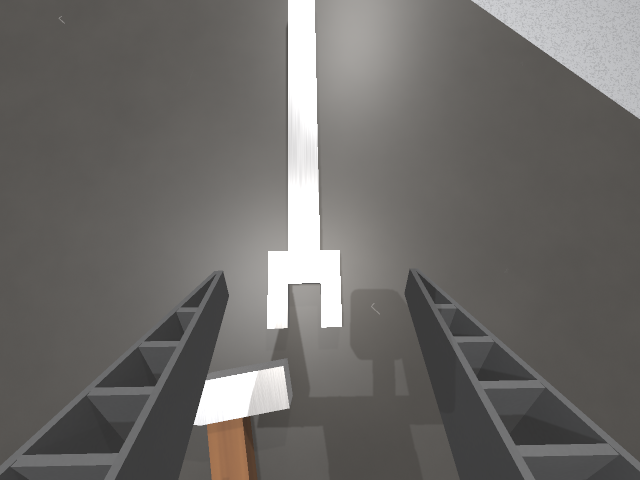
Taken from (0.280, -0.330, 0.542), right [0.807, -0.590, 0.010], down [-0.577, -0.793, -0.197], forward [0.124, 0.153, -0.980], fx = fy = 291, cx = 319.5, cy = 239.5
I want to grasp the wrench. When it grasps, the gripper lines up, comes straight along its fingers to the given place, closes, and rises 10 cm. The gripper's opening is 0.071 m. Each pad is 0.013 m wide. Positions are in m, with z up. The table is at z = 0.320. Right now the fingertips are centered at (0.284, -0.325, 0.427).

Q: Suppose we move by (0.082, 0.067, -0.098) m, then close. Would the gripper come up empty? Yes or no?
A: Yes
